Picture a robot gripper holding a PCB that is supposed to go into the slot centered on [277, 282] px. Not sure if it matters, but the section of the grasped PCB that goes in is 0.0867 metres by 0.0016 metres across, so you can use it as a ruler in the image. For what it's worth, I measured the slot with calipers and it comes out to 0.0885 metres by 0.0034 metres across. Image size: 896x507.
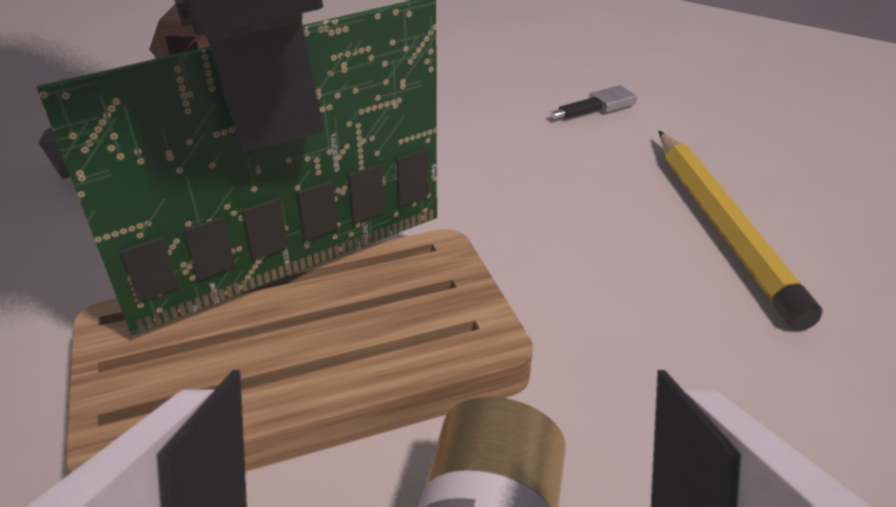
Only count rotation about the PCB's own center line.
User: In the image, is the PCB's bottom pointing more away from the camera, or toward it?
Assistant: Away

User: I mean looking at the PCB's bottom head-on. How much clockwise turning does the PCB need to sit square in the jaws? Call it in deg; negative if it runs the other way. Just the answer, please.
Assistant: -12

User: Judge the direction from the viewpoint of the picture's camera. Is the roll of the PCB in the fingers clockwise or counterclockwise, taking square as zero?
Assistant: Counterclockwise
